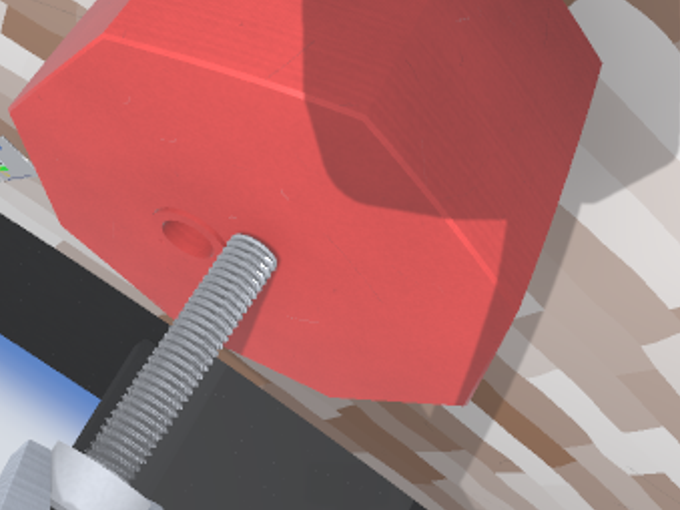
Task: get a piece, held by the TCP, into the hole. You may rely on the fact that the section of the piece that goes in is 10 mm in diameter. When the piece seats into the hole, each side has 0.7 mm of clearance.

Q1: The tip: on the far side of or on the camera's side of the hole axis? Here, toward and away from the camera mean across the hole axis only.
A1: camera's side

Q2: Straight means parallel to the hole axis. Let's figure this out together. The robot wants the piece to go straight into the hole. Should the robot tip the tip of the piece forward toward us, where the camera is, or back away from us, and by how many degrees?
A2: Back away from us, 5 degrees.

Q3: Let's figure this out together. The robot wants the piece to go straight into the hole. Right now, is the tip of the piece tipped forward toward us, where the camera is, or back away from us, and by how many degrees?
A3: Forward toward us, 5 degrees.

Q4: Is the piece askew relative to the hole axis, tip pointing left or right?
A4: right
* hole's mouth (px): (187, 239)
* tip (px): (254, 250)
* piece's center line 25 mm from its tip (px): (179, 362)
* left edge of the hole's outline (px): (162, 224)
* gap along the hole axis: 0.6 mm
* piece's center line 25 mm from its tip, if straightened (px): (187, 363)
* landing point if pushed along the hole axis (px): (256, 248)
